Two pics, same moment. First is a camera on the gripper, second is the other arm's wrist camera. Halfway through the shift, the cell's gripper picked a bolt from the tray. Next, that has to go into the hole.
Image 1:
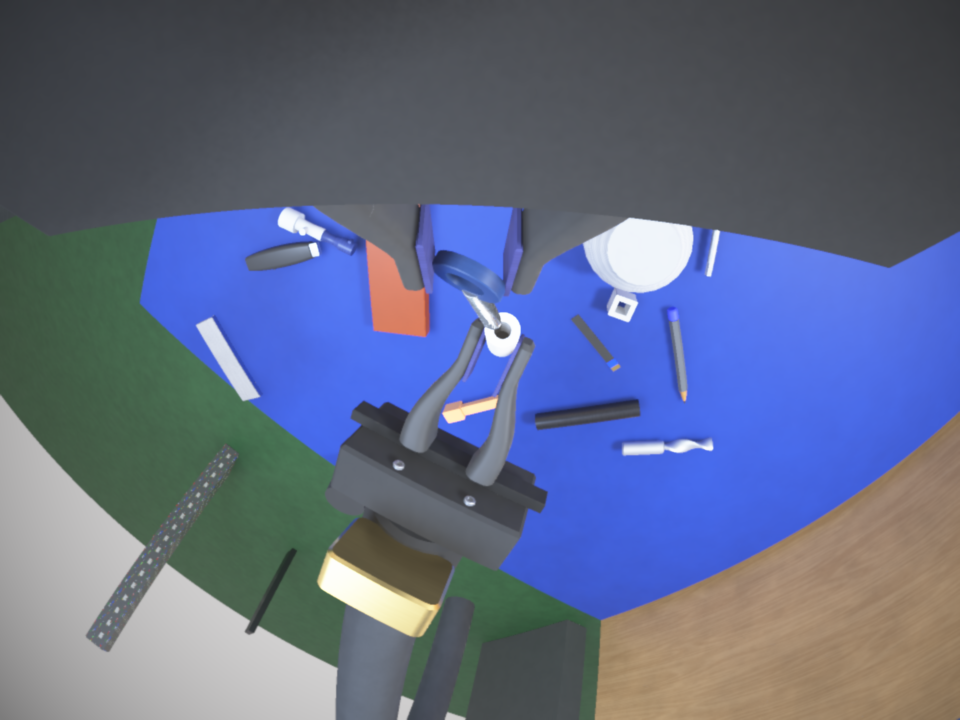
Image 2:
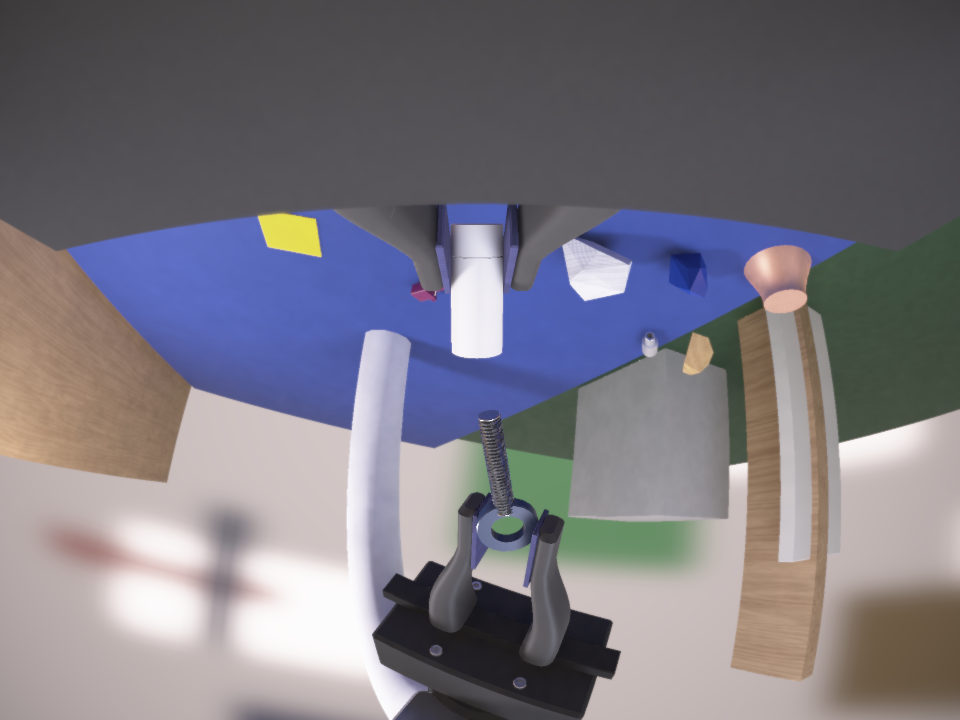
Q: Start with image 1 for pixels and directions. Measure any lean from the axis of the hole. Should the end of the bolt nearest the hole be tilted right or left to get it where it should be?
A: left
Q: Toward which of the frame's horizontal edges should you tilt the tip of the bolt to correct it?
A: Toward the top edge
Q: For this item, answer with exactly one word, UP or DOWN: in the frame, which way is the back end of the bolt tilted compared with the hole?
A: UP
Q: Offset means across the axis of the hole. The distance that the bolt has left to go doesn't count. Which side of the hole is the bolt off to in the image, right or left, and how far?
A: Left, 3.2 mm
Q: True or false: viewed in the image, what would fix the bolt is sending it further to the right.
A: True
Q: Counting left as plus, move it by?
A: -3.2 mm
